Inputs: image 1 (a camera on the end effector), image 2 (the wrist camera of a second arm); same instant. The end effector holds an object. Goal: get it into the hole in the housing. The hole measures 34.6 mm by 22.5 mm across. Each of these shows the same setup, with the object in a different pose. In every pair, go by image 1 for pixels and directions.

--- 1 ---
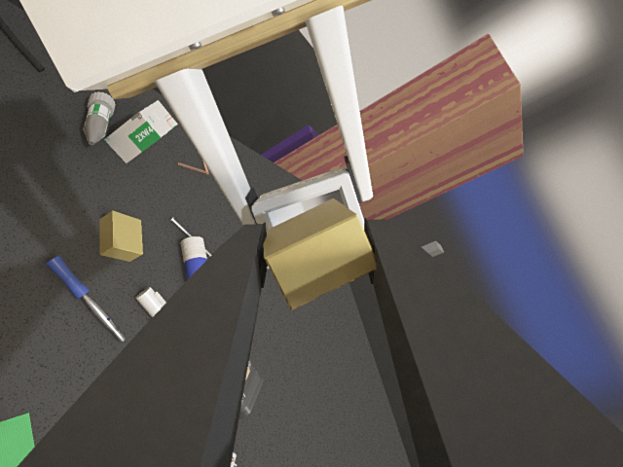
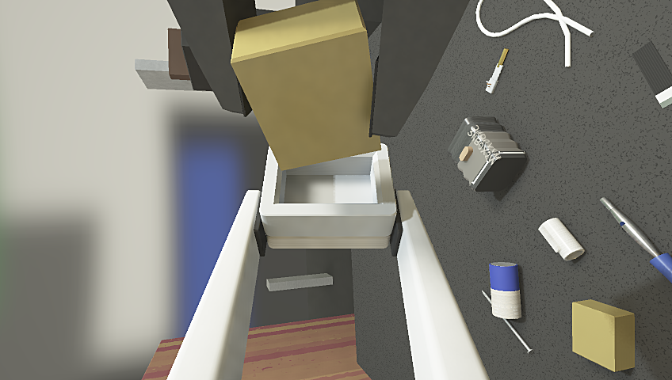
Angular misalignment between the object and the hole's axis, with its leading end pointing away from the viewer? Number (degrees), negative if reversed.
6
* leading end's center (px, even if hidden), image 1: (307, 235)
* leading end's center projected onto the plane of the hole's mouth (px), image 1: (310, 223)
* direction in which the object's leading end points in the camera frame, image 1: [-0.12, -0.21, 0.97]

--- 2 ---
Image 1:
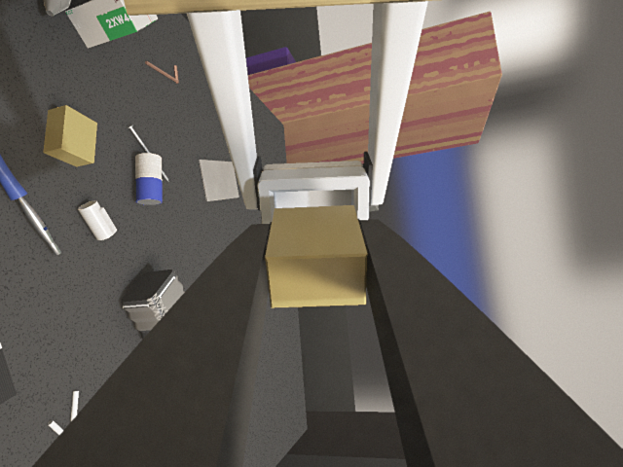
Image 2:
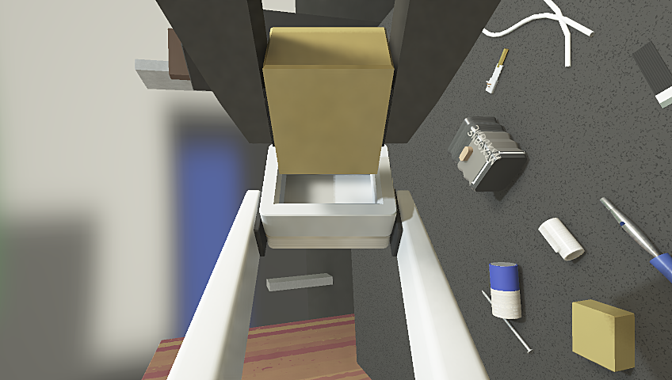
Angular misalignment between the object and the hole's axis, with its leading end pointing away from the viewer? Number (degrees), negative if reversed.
0
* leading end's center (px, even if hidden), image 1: (315, 227)
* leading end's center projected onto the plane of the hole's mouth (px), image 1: (314, 216)
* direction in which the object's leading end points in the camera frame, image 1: [0.00, -0.45, 0.89]

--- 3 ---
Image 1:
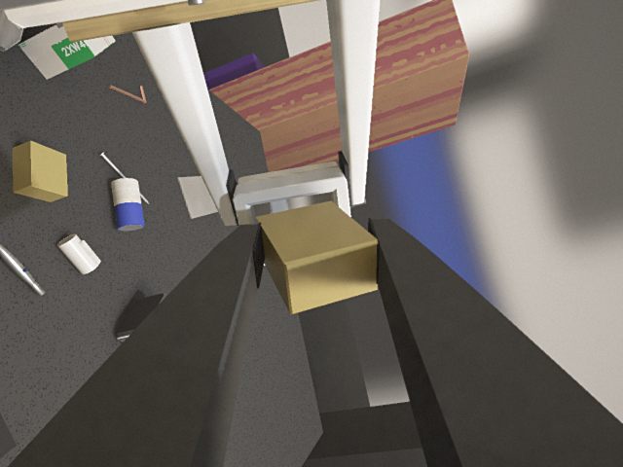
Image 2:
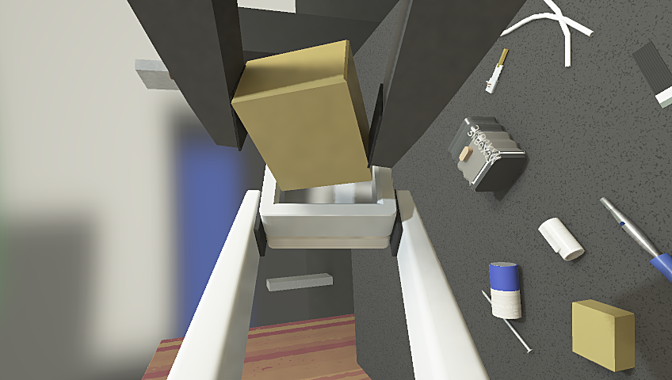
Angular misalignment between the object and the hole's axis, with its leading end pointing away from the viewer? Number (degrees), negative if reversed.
0
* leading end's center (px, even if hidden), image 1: (296, 229)
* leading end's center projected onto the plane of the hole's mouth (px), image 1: (295, 224)
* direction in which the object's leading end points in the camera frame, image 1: [-0.33, -0.40, 0.86]

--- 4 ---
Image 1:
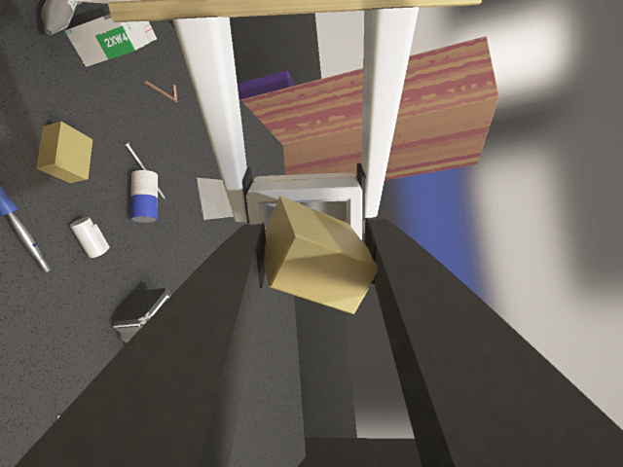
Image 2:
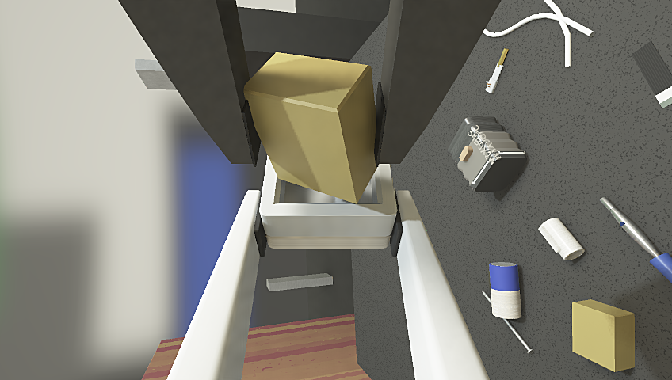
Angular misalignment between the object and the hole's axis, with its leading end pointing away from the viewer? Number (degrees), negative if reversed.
1
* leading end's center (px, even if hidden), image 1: (305, 230)
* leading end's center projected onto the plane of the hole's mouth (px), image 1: (305, 227)
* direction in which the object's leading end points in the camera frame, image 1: [-0.18, -0.38, 0.91]
